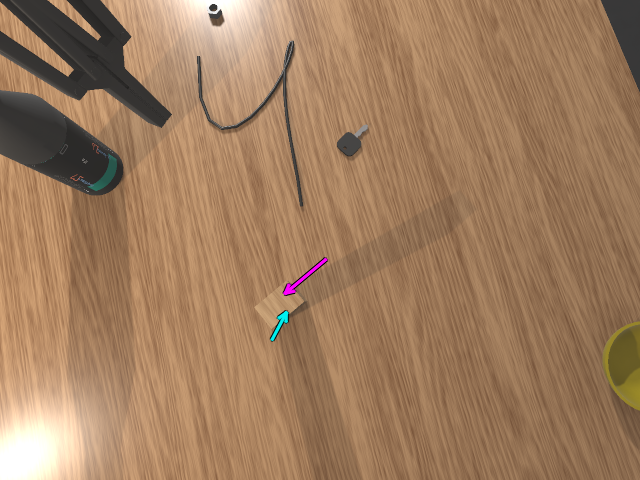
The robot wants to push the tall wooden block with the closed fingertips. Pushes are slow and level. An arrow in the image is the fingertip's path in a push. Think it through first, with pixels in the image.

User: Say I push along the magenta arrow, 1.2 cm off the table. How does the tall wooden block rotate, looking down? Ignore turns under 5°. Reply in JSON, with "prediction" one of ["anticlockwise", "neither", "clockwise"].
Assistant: Center of mass: (284, 303)
Path: (325, 259) to (285, 293)
Looking along the push, its line passes 1.0 cm right of the center of mass.
Pushing on the right turns it counterclockwise.
Answer: {"prediction": "anticlockwise"}
